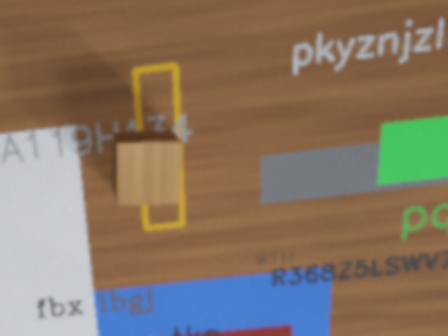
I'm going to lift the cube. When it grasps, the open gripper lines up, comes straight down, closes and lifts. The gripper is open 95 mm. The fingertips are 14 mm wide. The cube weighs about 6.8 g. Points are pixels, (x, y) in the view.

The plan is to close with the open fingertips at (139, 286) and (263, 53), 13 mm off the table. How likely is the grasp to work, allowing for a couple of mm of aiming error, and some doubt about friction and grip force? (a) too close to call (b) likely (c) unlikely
c
